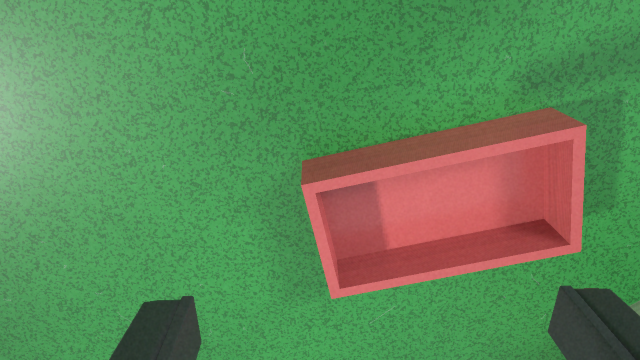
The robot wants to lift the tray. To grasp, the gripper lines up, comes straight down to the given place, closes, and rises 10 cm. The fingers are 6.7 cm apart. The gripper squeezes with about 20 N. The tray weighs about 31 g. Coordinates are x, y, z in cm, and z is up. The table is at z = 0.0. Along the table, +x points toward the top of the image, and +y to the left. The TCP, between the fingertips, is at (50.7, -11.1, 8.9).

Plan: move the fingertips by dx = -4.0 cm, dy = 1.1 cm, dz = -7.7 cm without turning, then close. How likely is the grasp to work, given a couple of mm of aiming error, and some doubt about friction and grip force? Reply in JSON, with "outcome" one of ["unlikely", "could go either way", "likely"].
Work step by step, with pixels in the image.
Open fingertips: (230, 258) and (400, 254)
Their height above the table: 1.2 cm
Way in: a finger hits the tray at (406, 275).
Answer: {"outcome": "unlikely"}
